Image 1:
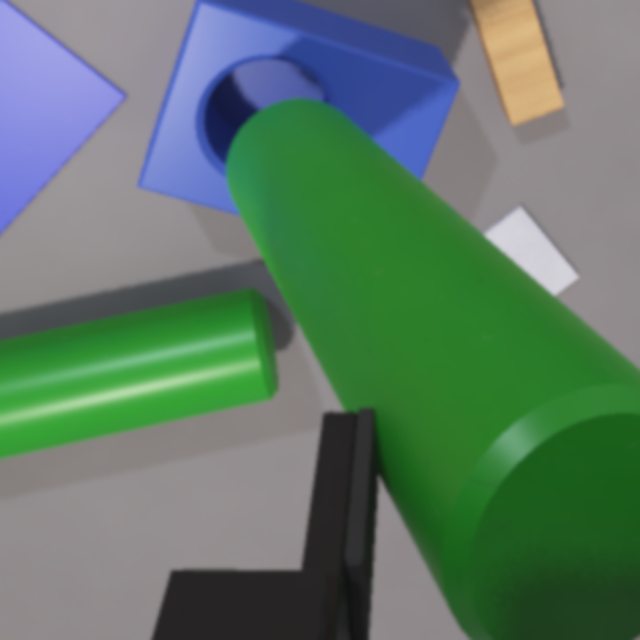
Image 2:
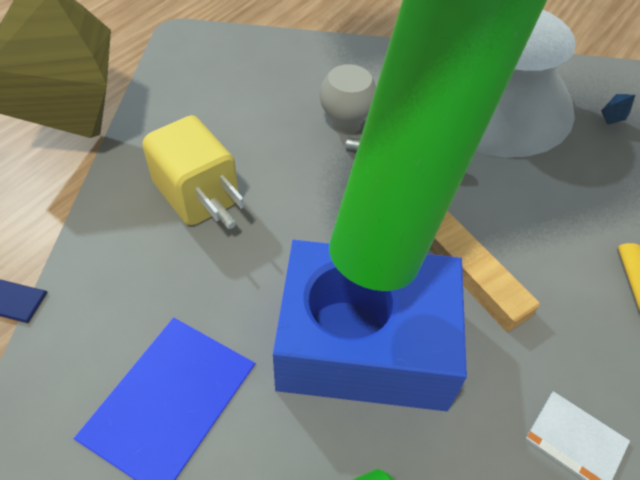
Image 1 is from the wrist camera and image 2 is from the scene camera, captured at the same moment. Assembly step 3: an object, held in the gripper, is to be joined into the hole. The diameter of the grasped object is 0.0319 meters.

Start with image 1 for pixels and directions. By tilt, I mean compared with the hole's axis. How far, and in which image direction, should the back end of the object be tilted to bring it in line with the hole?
11° to the left
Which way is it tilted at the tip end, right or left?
left
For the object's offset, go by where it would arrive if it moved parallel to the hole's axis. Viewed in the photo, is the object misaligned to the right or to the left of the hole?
Right
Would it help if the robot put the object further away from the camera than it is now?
No
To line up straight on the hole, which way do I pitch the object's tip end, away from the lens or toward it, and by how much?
Toward the lens, 5°
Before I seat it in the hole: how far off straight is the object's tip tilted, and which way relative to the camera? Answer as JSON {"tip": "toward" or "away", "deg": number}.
{"tip": "away", "deg": 5}
